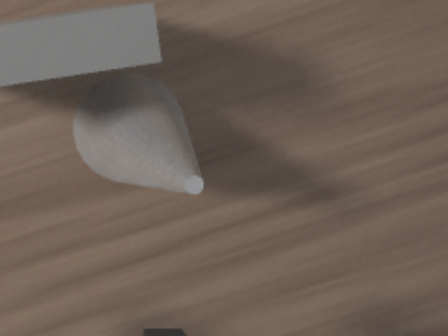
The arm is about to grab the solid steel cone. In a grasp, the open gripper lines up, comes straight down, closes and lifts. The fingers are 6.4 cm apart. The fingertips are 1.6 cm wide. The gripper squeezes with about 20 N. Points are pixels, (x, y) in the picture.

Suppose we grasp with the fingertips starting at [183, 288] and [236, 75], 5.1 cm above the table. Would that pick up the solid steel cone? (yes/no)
no
